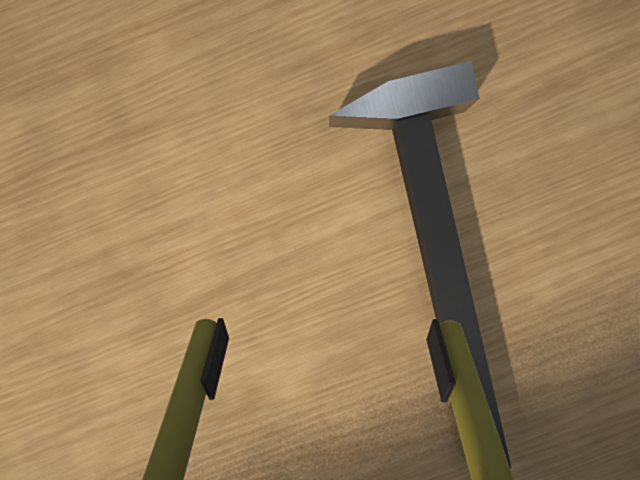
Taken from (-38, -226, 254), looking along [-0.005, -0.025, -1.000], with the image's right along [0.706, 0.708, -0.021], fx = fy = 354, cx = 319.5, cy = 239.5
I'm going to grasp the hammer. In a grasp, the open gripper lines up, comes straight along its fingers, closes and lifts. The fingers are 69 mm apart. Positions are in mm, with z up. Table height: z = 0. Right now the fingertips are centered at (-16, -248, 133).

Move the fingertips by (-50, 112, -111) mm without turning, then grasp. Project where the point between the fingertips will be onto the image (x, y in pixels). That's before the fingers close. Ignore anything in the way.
(395, 107)

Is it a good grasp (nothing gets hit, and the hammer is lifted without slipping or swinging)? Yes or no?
No
